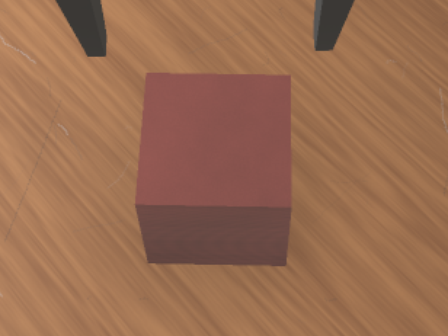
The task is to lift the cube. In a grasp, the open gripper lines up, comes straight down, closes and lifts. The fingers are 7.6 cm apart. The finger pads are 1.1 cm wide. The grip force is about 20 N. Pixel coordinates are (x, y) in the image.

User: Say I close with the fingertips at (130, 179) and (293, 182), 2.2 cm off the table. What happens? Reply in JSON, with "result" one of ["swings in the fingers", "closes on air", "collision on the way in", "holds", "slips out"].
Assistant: {"result": "holds"}
